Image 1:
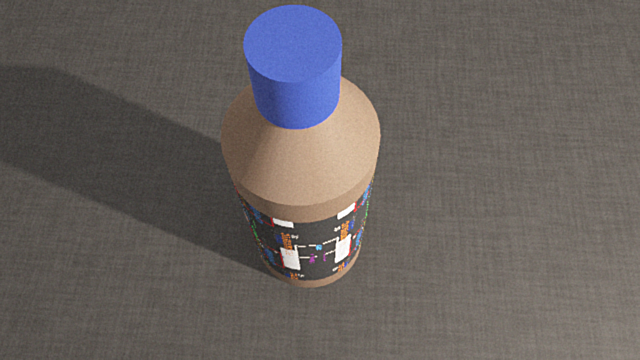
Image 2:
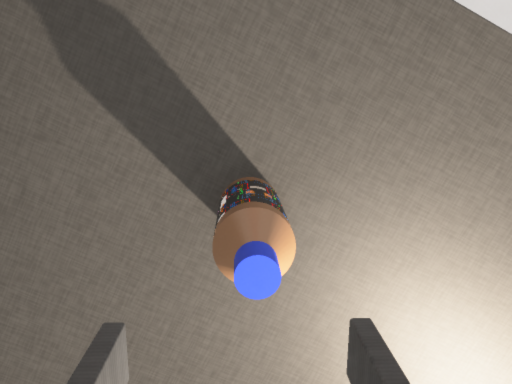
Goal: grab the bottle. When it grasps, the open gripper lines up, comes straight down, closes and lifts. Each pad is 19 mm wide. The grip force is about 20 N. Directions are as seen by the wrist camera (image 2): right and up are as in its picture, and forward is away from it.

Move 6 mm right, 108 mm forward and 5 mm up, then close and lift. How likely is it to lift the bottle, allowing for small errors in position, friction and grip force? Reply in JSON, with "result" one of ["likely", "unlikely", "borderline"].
{"result": "likely"}
